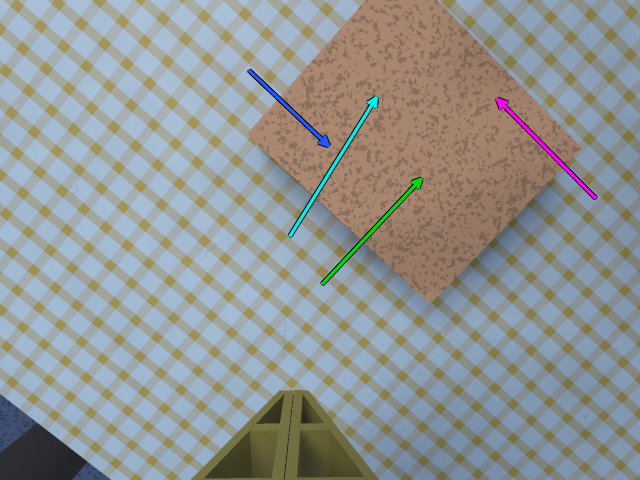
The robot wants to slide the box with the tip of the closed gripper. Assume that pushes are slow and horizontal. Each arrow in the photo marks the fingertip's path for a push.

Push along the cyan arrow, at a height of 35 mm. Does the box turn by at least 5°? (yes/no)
yes
